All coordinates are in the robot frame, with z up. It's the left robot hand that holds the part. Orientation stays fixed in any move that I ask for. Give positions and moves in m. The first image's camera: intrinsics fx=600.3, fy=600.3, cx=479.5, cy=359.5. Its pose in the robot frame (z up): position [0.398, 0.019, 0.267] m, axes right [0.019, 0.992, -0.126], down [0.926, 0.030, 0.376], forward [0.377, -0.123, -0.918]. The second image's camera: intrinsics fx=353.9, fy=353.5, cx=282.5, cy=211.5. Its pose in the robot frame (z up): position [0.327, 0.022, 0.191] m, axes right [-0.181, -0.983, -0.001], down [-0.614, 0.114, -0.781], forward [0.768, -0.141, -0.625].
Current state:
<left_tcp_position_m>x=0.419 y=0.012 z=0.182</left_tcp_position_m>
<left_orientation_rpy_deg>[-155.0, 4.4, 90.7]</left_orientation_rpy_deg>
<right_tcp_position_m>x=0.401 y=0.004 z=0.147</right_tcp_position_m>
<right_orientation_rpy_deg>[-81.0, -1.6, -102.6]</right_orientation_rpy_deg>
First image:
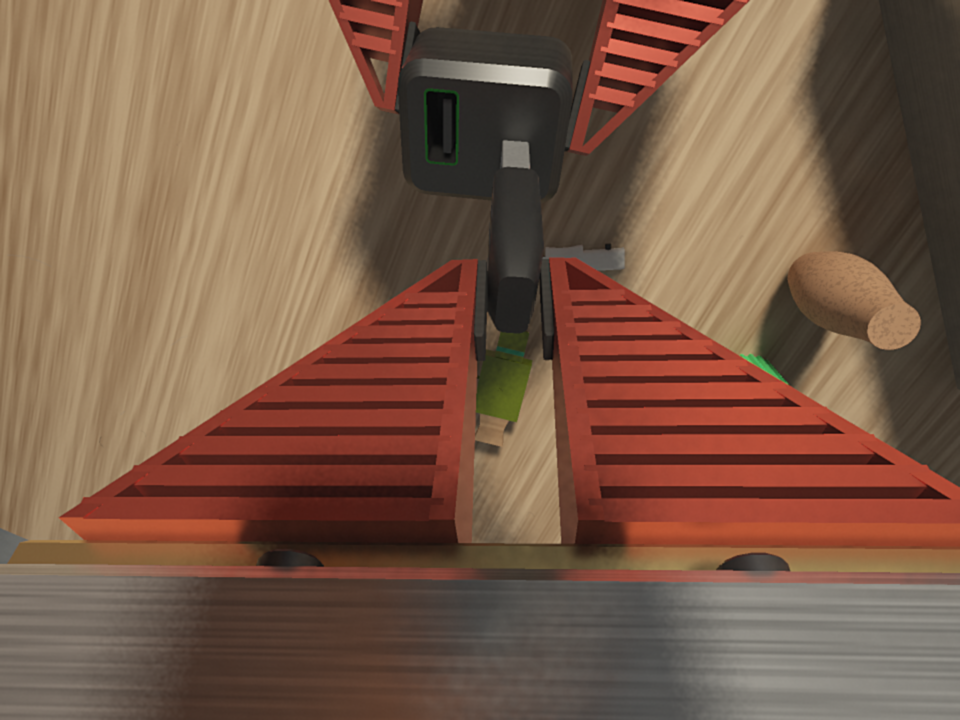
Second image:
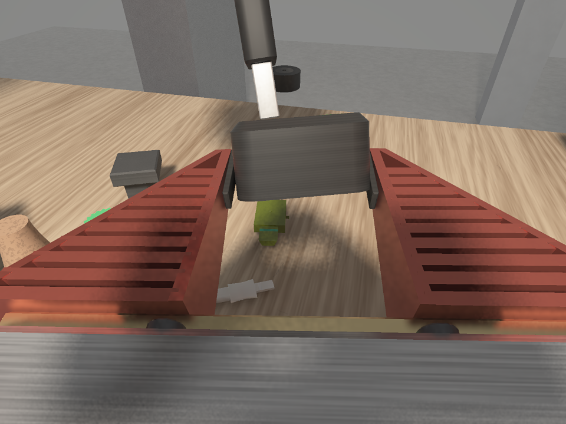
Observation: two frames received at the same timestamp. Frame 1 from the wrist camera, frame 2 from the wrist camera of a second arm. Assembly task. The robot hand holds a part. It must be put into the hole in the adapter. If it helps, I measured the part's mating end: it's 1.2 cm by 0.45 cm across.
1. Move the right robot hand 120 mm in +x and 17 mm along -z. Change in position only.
x=0.120 y=0.000 z=-0.017
